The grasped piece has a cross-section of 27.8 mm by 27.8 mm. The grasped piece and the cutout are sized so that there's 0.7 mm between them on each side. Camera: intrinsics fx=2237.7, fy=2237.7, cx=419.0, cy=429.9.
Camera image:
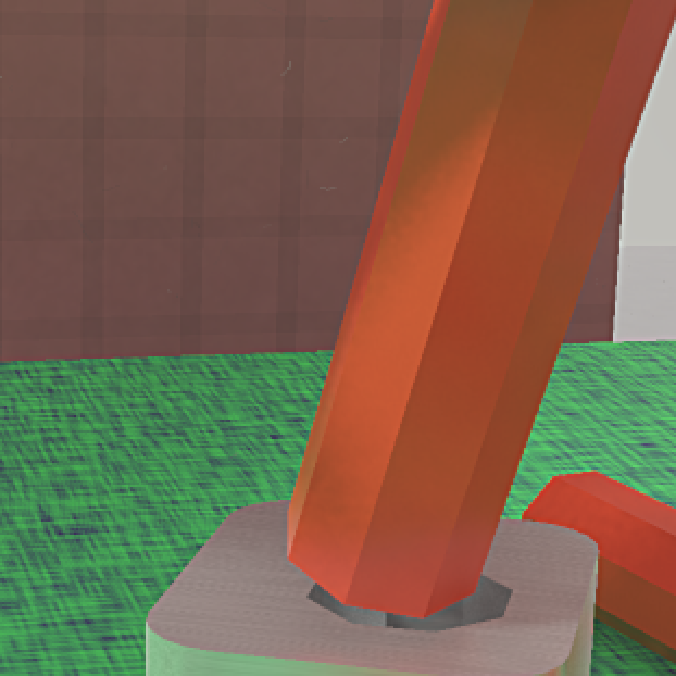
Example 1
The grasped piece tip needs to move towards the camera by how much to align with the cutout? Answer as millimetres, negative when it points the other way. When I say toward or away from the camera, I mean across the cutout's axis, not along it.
-2.9

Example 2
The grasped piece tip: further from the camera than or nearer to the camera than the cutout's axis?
Nearer

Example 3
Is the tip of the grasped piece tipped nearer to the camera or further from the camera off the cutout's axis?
Further

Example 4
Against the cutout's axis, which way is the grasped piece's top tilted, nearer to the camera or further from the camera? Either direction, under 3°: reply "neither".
Nearer

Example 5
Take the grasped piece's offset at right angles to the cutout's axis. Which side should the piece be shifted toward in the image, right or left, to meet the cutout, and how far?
Right, 4.7 mm

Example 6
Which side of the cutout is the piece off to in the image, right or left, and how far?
Left, 4.7 mm

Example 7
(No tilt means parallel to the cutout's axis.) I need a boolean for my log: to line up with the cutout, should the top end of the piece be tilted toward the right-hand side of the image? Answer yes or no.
no

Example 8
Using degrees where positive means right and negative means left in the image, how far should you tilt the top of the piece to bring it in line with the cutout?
-12°
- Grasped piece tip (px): (380, 552)
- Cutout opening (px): (410, 593)
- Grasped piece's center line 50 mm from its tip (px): (472, 262)
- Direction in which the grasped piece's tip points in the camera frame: [-0.26, 0.81, 0.53]
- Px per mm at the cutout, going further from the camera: 2.3
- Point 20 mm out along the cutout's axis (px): (417, 464)
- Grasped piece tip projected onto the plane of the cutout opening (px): (378, 598)
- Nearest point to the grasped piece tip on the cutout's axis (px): (413, 547)
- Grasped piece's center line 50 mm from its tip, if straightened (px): (395, 214)
